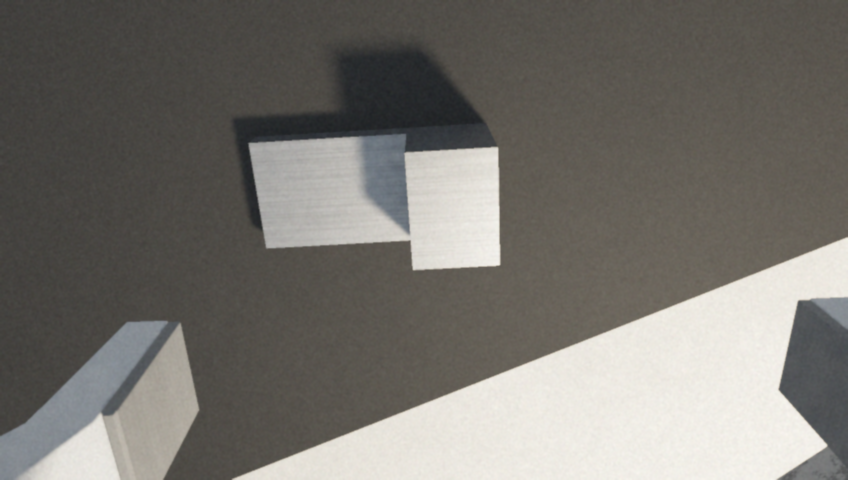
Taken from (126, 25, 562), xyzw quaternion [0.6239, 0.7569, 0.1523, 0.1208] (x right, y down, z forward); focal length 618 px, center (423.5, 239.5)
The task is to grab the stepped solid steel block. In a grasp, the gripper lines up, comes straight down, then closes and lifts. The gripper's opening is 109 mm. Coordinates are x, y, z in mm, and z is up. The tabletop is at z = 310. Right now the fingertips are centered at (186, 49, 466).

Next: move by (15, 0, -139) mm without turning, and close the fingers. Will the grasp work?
Yes.
